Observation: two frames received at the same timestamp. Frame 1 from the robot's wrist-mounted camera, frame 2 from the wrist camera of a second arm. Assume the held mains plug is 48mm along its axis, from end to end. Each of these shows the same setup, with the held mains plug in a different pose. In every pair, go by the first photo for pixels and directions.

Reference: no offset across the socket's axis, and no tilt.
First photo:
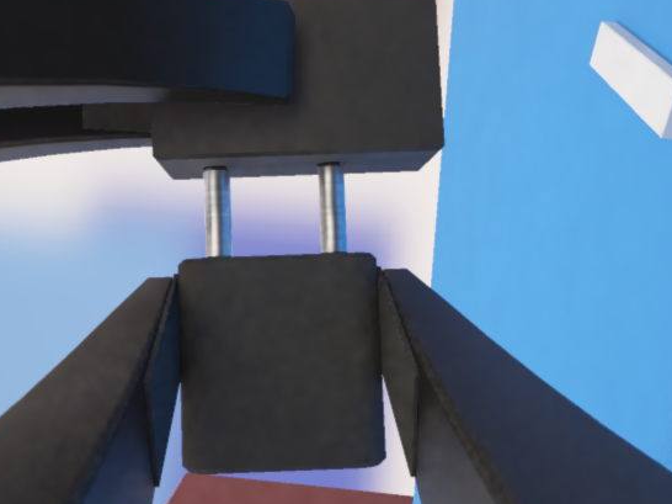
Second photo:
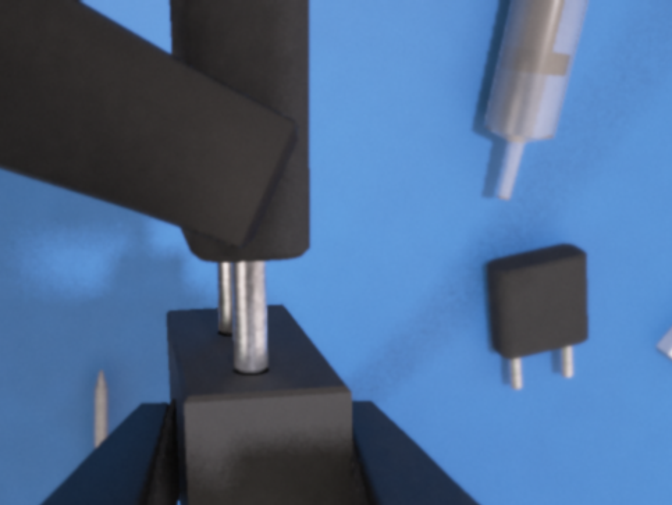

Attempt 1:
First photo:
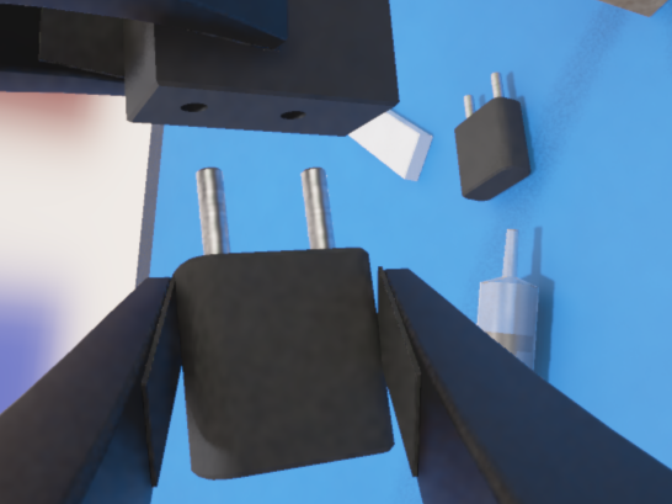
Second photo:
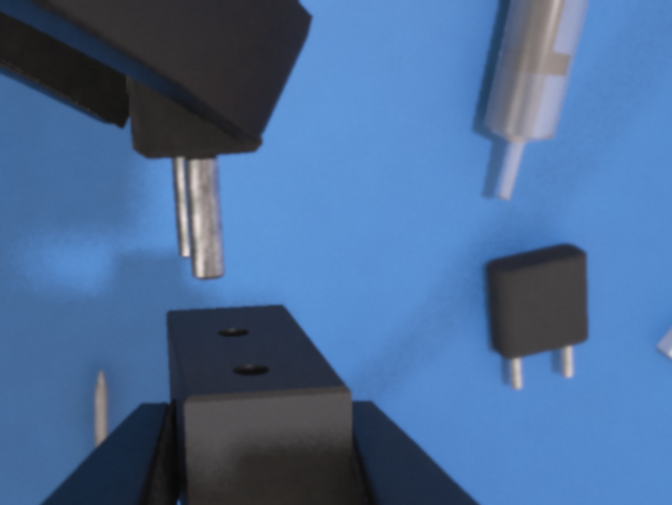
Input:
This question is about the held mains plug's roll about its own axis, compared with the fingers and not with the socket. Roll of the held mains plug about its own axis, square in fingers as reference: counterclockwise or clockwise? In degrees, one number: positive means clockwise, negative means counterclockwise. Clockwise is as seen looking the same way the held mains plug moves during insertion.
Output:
23
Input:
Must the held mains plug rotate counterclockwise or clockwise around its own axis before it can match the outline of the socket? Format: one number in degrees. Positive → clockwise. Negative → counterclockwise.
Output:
2
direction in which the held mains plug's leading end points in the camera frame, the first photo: [-0.11, -0.98, 0.19]

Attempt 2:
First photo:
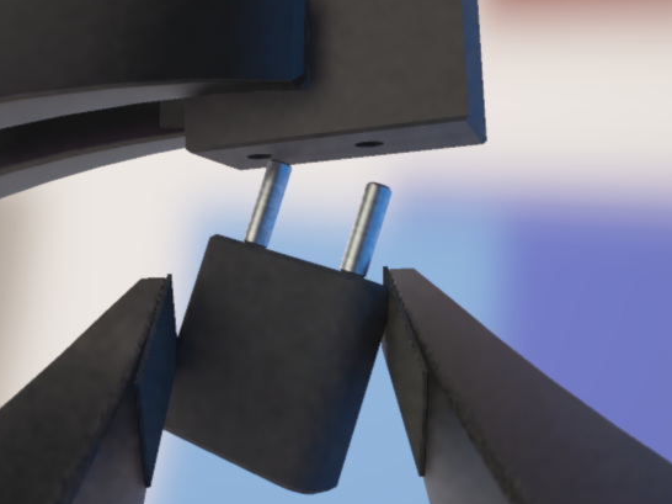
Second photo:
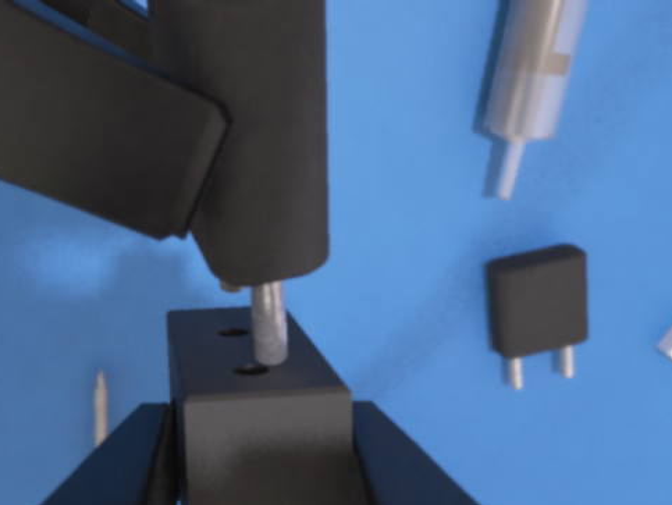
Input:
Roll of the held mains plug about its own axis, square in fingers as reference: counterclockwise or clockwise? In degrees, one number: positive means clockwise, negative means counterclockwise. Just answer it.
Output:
-30
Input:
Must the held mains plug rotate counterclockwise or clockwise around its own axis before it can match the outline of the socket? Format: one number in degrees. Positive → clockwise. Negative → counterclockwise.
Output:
7
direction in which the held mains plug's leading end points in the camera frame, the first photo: [0.30, -0.95, 0.07]

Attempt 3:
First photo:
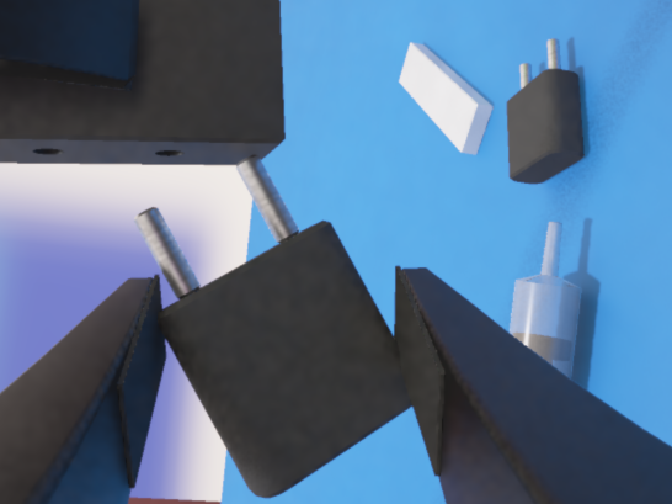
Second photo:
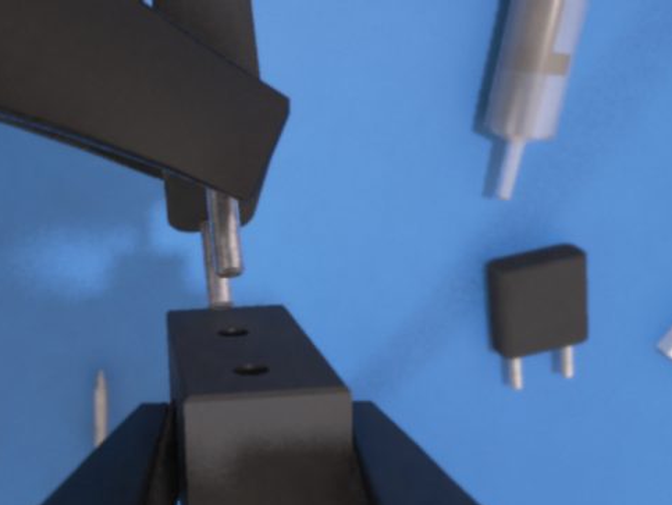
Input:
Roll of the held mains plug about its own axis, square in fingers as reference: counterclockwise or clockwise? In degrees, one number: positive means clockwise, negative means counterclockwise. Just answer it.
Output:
16
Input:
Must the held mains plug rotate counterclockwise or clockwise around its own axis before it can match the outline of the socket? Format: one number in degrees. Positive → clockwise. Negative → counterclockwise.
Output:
0
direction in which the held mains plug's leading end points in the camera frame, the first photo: [-0.48, -0.87, 0.00]

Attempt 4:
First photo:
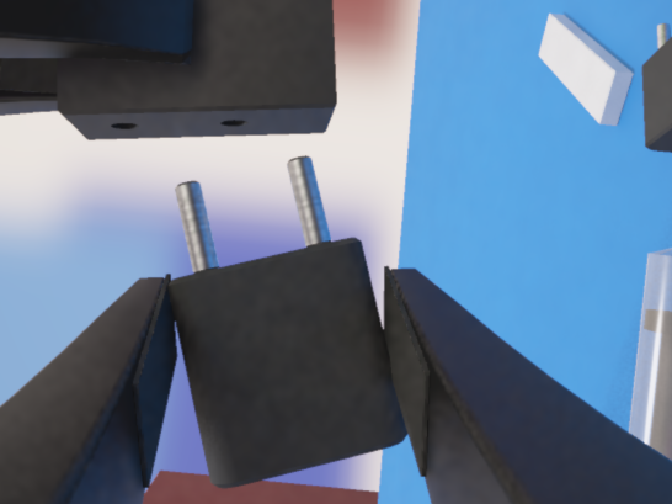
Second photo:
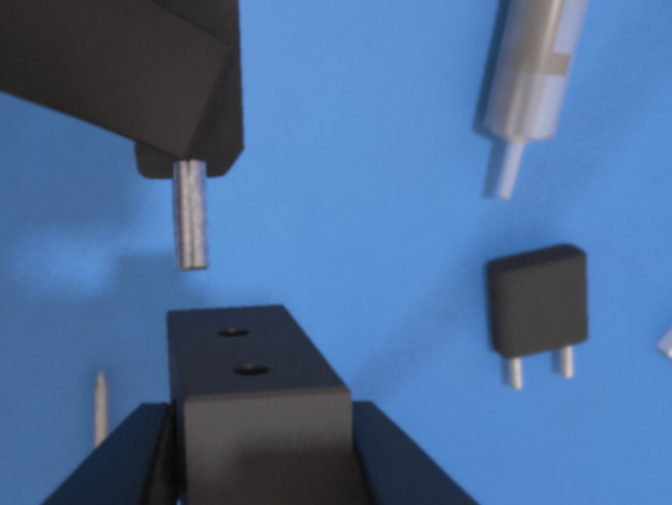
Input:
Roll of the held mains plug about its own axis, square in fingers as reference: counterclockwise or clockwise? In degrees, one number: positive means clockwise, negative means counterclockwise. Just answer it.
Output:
3
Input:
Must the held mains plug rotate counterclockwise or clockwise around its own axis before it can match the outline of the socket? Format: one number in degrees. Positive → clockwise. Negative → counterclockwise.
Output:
-2
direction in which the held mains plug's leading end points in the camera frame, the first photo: [-0.23, -0.97, 0.09]

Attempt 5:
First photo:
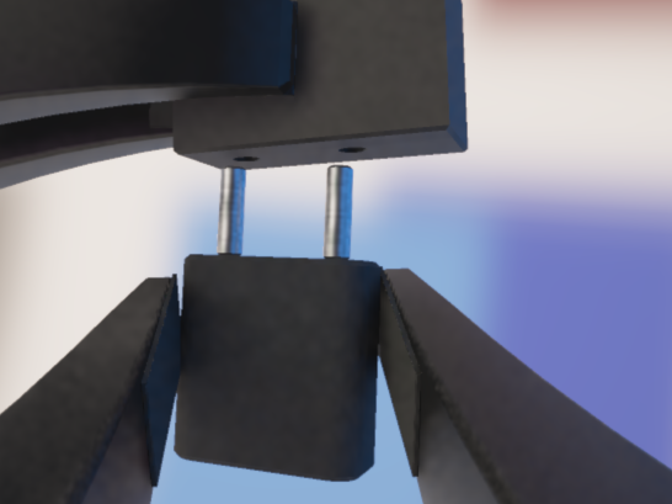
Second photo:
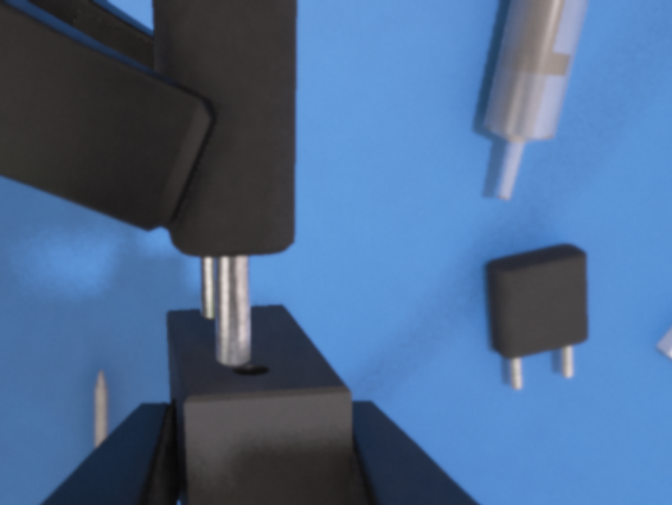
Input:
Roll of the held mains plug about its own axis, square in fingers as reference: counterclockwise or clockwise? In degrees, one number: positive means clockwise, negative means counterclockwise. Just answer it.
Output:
-22
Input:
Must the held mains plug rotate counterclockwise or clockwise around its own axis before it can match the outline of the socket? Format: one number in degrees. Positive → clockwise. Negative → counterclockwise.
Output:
1
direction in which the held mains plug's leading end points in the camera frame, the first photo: [0.04, -1.00, 0.07]
